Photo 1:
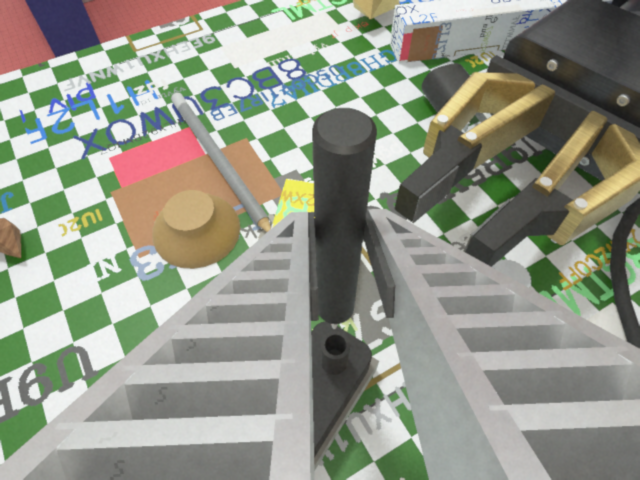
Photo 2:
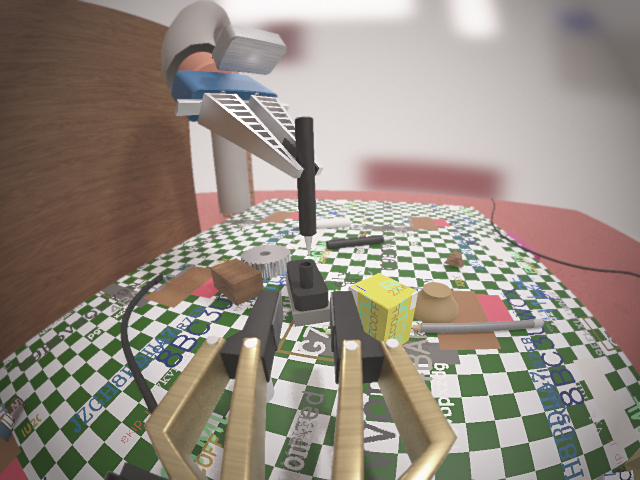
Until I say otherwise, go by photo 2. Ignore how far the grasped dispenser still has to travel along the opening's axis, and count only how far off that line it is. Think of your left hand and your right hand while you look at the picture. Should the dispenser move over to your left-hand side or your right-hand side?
It should move over to the left-hand side.

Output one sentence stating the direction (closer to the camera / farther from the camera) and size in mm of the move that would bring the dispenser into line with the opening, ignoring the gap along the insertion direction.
Move it 2 mm farther from the camera.

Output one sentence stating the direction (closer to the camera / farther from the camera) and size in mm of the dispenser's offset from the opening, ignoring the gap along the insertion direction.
The dispenser is 2 mm closer to the camera.

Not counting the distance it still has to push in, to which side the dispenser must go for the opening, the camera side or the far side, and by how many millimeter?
To the far side, 2 mm.
